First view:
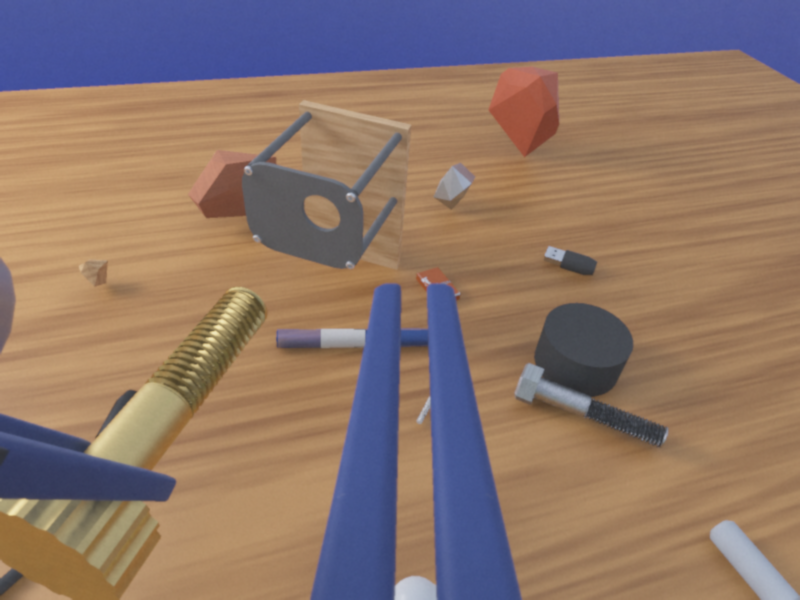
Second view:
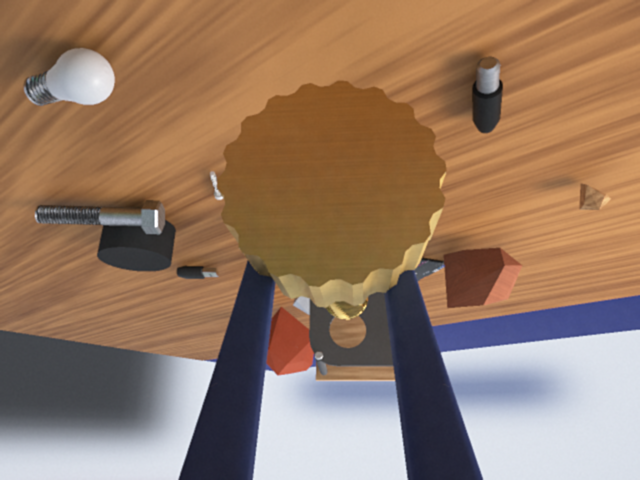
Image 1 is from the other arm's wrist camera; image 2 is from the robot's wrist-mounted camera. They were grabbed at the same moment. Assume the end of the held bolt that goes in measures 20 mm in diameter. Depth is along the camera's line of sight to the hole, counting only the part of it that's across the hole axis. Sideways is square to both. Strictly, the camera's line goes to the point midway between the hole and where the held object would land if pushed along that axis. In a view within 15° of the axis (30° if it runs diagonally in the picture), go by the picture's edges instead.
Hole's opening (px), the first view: (320, 213)
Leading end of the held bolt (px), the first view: (247, 305)
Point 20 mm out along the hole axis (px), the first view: (302, 236)
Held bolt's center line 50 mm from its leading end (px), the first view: (175, 392)
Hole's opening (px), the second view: (347, 329)
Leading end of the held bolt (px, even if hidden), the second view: (345, 296)
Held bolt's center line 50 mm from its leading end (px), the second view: (340, 262)
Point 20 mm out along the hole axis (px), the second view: (347, 321)
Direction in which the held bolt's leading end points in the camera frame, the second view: [0.08, 0.36, 0.93]
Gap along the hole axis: 72.9 mm
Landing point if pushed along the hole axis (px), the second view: (345, 332)
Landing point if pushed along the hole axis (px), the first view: (322, 211)

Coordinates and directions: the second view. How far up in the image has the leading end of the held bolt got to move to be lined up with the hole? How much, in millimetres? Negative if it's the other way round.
1.9

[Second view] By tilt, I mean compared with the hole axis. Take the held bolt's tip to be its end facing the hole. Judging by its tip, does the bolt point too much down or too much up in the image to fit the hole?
up

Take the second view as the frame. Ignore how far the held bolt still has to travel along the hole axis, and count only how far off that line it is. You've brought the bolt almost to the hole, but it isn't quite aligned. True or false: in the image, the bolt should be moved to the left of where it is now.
False

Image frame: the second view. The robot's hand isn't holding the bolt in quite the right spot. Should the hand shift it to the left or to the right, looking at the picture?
It should shift it to the right.

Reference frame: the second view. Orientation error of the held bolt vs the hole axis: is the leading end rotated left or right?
Right

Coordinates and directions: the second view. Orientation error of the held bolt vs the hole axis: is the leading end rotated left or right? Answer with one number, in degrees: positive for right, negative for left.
2

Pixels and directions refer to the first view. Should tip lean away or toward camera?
toward
